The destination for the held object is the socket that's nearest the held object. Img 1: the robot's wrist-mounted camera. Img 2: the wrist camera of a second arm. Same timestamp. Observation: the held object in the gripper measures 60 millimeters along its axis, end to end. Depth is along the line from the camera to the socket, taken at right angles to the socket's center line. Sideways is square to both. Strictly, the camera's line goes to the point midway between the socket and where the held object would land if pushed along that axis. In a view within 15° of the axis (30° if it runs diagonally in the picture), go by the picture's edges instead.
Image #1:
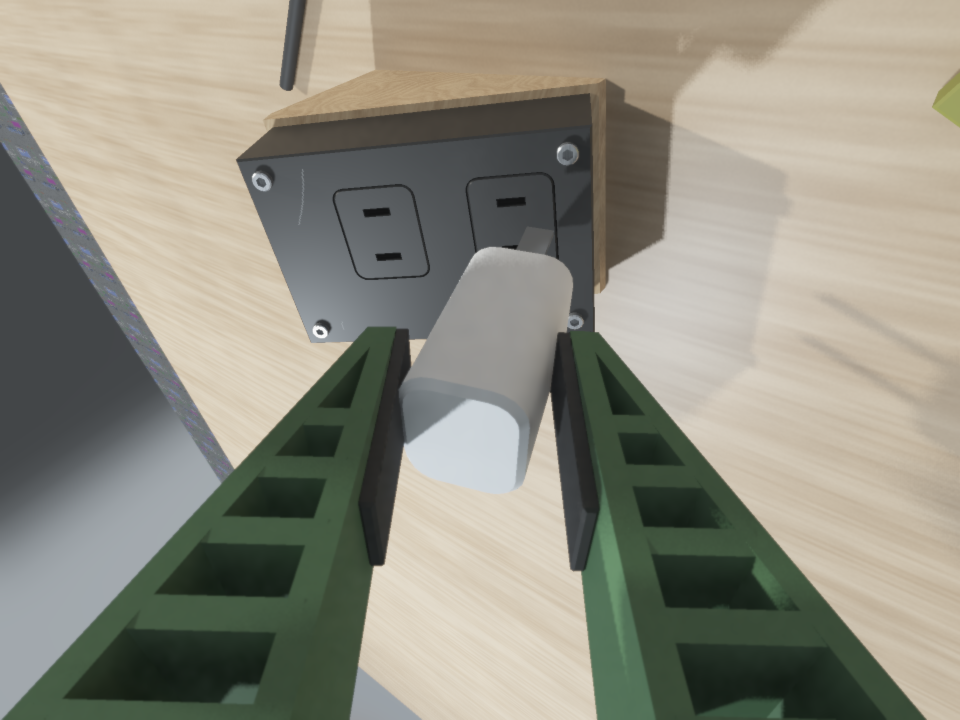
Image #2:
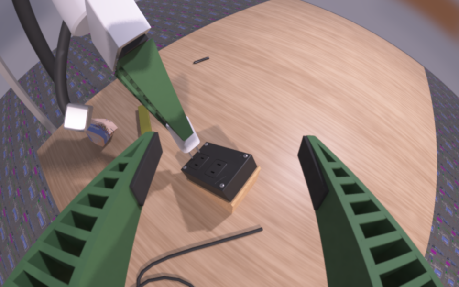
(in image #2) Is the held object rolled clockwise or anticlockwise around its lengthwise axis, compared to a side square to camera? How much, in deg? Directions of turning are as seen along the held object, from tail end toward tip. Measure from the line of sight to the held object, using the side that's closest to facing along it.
Can't tell exactly from this view: somewhere between 11° clockwise and 27° anticlockwise. I'd look again from closer, or from another side.

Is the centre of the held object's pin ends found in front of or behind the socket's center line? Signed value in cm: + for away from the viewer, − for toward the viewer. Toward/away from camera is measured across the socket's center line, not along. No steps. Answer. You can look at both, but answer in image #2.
0.7

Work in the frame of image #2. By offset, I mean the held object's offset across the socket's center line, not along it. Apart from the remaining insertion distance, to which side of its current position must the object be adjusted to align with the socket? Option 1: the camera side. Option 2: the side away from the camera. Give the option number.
1

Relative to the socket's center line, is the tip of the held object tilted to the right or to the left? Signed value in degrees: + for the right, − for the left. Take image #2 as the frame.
-4

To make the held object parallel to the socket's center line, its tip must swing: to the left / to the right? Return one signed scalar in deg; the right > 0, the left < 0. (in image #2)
4

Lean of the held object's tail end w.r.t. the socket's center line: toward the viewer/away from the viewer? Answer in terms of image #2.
Toward

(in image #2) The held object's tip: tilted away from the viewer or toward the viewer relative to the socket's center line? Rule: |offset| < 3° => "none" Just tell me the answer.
Away

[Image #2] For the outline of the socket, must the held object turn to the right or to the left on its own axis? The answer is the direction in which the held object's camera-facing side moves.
Right
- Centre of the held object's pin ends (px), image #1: (538, 254)
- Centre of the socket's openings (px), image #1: (513, 226)
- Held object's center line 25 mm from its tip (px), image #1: (512, 317)
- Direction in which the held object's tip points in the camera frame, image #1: [0.28, -0.65, 0.70]
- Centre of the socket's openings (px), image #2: (199, 161)
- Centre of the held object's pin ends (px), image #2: (194, 154)
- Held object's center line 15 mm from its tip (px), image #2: (190, 147)
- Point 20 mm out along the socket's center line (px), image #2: (191, 151)
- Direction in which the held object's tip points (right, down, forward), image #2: [0.25, 0.68, 0.69]
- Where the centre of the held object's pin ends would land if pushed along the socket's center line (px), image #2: (197, 158)
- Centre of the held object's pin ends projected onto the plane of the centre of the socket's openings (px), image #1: (539, 237)
